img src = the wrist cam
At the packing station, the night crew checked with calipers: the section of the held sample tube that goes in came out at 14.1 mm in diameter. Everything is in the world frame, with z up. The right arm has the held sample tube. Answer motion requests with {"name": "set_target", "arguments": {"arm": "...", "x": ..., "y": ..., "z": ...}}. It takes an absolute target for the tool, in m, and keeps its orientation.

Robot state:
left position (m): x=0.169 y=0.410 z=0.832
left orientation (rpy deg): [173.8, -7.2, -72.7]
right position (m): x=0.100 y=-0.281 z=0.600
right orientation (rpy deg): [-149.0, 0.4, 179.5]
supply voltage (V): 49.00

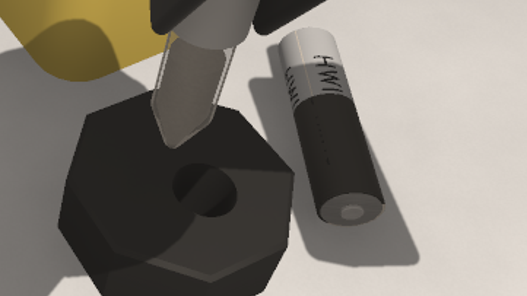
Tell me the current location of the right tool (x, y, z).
x=0.100 y=-0.281 z=0.600

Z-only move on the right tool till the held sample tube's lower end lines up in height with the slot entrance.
{"name": "set_target", "arguments": {"arm": "right", "x": 0.100, "y": -0.281, "z": 0.569}}
